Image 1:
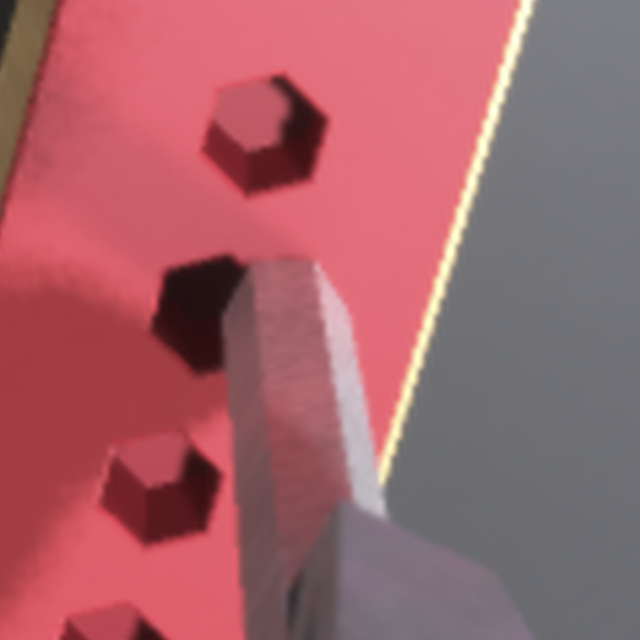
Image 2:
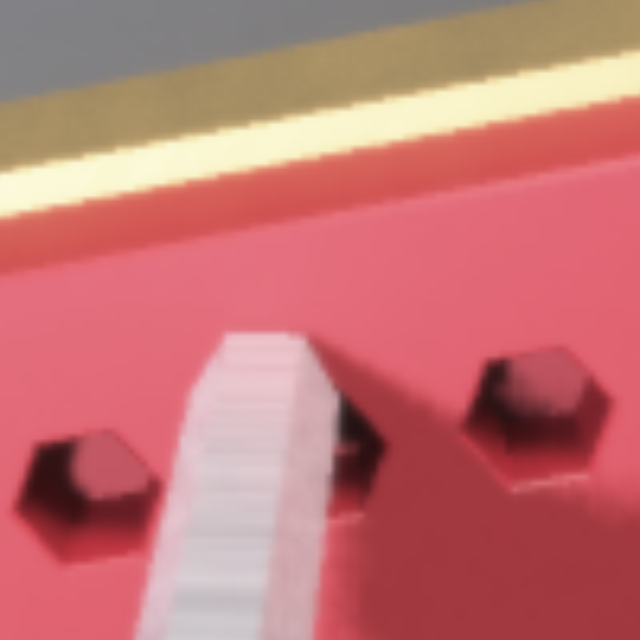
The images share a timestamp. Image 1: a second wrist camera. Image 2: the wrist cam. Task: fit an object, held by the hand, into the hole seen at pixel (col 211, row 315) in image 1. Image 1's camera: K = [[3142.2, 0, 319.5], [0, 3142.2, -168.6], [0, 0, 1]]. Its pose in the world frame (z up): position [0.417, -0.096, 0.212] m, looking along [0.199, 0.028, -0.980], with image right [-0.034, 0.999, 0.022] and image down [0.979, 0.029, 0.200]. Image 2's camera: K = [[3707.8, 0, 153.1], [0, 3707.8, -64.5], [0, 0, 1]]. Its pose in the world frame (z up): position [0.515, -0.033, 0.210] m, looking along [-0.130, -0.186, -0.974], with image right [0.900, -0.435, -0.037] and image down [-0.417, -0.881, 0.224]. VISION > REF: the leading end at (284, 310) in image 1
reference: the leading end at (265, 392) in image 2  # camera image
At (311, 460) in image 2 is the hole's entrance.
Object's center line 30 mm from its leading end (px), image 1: (307, 488)
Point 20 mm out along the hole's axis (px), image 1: (206, 440)
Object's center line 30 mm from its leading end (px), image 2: (227, 620)
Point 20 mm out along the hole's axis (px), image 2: (313, 614)
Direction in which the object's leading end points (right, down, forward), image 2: [0.09, -0.22, 0.97]
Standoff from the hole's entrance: 0.3 mm
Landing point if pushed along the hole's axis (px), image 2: (265, 390)
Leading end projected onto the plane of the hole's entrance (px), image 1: (284, 308)
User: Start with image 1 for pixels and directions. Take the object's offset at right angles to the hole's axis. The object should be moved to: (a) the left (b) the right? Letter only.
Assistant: a
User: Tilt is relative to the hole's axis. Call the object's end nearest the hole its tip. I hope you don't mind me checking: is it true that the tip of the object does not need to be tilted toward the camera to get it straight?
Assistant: No
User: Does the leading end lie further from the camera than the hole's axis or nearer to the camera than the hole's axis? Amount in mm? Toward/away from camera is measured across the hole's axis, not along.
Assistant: Nearer, 0.4 mm
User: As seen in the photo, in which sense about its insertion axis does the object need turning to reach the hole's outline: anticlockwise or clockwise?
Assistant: anticlockwise
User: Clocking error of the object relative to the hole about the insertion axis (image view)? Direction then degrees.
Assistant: CW 12 deg
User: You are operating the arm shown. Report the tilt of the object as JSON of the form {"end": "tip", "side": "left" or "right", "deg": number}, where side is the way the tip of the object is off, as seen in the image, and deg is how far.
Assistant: {"end": "tip", "side": "left", "deg": 2}
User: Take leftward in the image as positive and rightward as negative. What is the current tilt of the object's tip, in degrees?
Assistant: 2°
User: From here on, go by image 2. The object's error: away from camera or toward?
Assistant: Toward the camera.
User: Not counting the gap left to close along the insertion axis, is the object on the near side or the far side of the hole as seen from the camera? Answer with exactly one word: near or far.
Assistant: near
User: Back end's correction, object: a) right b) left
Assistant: a
